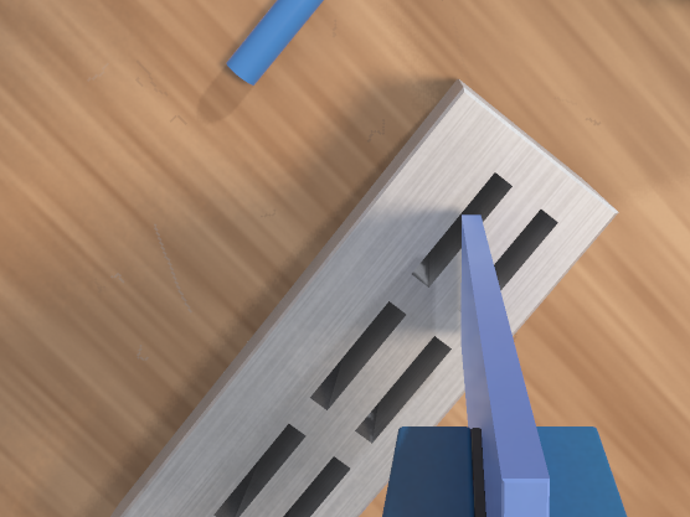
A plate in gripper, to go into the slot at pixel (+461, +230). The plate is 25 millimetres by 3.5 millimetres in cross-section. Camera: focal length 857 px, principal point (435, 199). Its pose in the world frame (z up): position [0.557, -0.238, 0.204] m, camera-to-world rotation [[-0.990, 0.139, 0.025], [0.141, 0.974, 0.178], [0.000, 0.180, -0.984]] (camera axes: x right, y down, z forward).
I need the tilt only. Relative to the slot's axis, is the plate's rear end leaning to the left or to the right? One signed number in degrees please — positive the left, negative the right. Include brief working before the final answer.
Tip at (470, 279)
50 mm back along its center line: (486, 383)
If it were straight, that would be at (486, 383)
The difference has a component of 0.0 px to the right
At about 7.62 px/mm, that's 0.0 / 7.62 = 0.0 mm
Its rear end leans asin(0.0 / 50) = 0° that way
So: 0
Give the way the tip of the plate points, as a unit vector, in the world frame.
[0.00, 0.00, -1.00]
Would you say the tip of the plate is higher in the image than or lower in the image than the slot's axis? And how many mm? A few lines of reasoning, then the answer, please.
Tip at (470, 279), slot at (461, 230)
Gap along the axis ≈ 6.2 mm
Pushed straight in, it lands at (469, 270)
Its miss has a component of 40.4 px toward the bottom of the picture
Scale that way ≈ 4.99 px/mm
Offset = 40.4 / 4.99 = 8.1 mm
So: 8.1 mm lower
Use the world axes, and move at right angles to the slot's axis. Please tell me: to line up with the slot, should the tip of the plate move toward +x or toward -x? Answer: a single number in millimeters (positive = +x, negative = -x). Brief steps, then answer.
Move to the right ≈ -1.6 mm, along [-0.99, 0.14, 0.00]
Move toward the bottom of the picture ≈ -8.1 mm, along [0.14, 0.99, 0.00]
x: -1.6 × -0.99 + -8.1 × 0.14 = 0.4 mm
So: 0.4
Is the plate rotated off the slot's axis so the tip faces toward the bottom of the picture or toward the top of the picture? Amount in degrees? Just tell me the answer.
0°
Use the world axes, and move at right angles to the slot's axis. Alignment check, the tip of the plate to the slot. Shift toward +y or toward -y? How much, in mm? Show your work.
Move to the right ≈ -1.6 mm, along [-0.99, 0.14, 0.00]
Move toward the bottom of the picture ≈ -8.1 mm, along [0.14, 0.99, 0.00]
y: -1.6 × 0.14 + -8.1 × 0.99 = -8.2 mm
So: 8.2 mm -y
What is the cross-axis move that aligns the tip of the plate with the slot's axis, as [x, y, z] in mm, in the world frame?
[0.4, -8.2, 0.0]
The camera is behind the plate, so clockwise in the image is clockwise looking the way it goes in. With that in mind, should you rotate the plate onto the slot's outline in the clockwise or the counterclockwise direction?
Rotate it in the clockwise direction.
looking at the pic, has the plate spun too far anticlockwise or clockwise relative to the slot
anticlockwise
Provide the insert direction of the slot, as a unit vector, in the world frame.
[0.00, 0.00, -1.00]
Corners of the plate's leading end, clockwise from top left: (461, 214), (480, 214), (479, 342), (460, 342)
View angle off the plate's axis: 16°
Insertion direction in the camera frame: [0.00, -0.18, 0.98]
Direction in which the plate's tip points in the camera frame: [0.00, -0.18, 0.98]
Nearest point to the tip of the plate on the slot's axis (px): (462, 237)
